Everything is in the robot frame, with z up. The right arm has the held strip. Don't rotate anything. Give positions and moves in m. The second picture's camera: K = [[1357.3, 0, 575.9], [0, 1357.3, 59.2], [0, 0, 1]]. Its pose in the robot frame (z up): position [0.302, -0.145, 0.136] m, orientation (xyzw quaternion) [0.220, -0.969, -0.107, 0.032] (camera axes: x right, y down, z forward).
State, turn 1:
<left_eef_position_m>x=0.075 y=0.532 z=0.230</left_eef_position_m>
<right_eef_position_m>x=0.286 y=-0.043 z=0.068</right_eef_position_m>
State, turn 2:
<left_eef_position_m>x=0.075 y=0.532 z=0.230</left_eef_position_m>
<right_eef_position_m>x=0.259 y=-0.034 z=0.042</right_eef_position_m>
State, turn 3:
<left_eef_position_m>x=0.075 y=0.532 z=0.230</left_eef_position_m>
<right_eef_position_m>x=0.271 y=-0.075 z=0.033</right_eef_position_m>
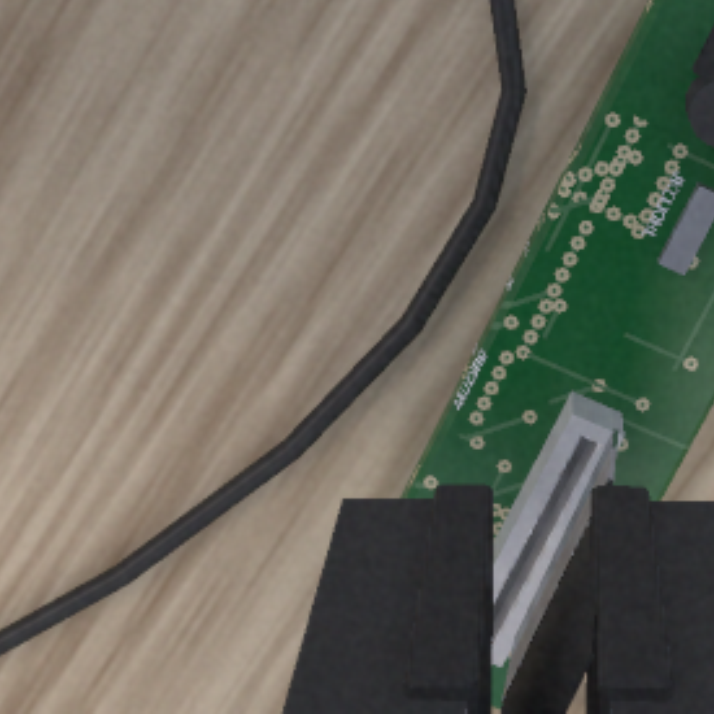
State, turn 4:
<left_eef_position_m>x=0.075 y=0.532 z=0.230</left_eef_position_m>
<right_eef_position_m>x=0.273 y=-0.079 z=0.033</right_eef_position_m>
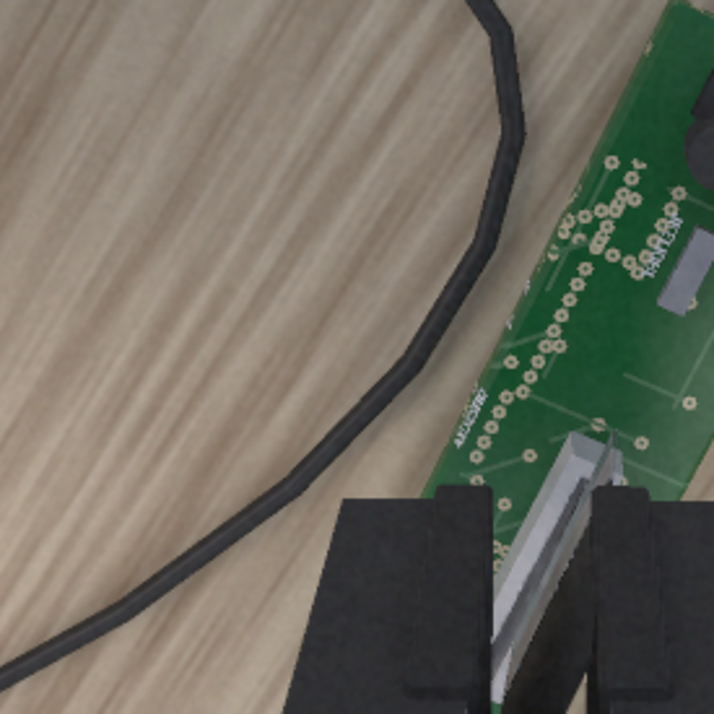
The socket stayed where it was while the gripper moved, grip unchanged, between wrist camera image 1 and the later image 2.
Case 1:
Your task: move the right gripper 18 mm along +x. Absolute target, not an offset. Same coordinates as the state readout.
x=0.291 y=-0.079 z=0.033
